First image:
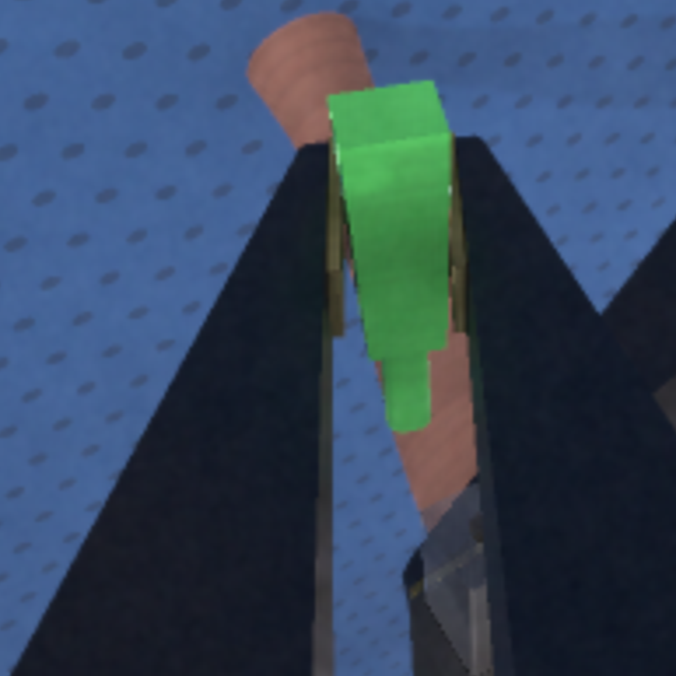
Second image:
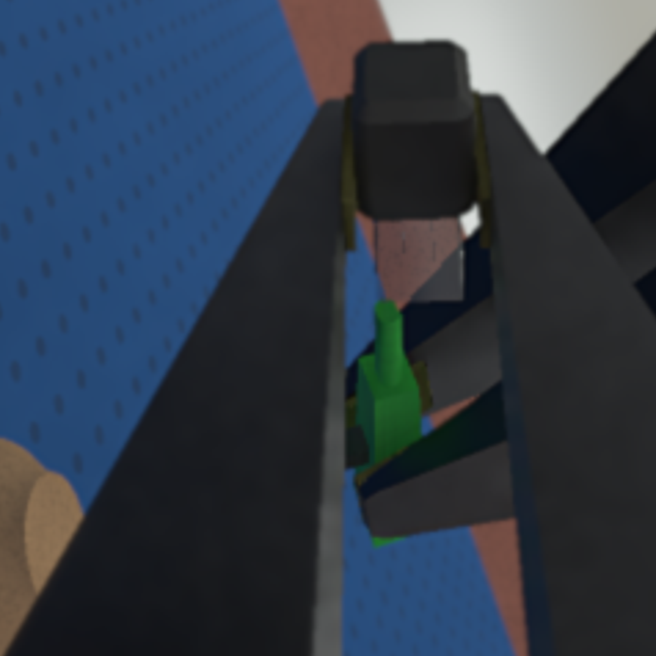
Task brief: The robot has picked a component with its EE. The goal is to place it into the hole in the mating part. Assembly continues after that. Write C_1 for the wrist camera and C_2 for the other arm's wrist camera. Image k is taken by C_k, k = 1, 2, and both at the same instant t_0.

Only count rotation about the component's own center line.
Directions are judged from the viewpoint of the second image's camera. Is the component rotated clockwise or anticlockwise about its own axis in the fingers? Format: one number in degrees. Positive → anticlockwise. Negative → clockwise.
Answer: -8

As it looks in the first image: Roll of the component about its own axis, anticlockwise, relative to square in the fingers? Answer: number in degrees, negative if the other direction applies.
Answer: 8
